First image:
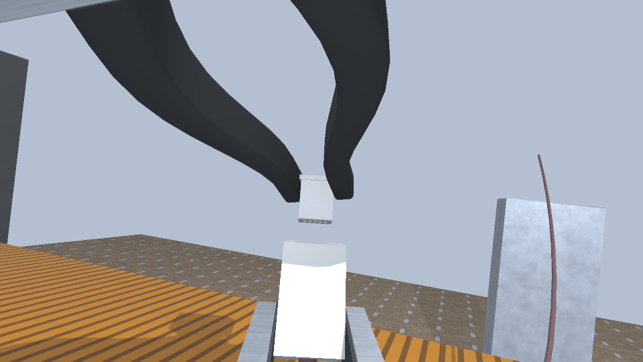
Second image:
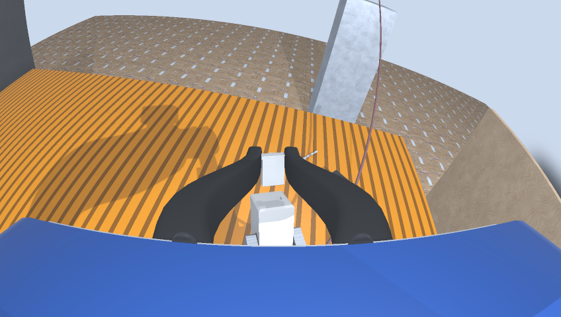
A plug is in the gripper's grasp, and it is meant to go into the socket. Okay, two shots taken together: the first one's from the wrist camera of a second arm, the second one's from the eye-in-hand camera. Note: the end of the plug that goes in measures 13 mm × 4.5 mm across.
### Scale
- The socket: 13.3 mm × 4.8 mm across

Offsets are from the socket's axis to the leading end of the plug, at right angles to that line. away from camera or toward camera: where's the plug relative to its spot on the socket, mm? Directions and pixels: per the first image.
toward camera, 2 mm

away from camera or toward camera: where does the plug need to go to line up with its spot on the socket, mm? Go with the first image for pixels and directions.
away from camera, 2 mm

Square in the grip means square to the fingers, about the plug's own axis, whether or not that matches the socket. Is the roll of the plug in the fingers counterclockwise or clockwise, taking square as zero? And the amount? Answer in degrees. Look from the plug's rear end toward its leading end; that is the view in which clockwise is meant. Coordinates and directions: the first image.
counterclockwise, 16.4°

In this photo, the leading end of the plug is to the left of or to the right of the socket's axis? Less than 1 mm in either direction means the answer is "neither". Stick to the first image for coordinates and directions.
neither

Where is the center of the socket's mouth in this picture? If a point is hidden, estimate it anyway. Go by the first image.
(313, 250)

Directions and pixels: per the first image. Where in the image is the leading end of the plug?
(315, 221)

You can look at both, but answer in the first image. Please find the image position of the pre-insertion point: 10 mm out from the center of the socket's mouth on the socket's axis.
(314, 225)

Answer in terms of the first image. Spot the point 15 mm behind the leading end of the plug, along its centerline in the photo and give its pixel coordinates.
(317, 186)

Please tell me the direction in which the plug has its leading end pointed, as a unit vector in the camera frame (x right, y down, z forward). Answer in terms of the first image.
[-0.04, 0.90, -0.44]

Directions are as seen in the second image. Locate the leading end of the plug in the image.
(272, 184)

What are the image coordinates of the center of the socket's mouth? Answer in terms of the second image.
(271, 198)

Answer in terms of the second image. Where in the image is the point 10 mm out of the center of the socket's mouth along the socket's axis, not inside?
(271, 184)

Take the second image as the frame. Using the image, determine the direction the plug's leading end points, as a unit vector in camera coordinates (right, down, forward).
[-0.03, 0.95, 0.32]

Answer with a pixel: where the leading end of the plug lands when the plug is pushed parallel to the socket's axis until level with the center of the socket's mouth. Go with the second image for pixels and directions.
(272, 200)

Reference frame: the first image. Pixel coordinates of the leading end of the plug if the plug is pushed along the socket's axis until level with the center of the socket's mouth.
(313, 248)
